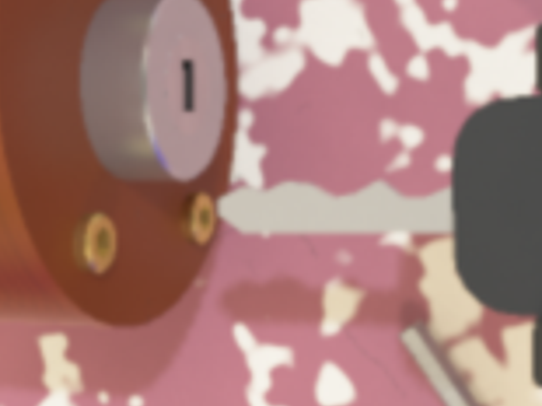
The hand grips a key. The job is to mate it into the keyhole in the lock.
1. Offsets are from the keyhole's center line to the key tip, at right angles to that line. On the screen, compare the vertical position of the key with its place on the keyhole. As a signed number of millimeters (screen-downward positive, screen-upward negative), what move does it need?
-15 mm
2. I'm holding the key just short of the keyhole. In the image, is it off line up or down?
down
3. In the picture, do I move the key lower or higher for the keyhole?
Move it higher in the picture.
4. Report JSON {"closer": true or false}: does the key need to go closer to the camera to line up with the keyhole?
{"closer": false}
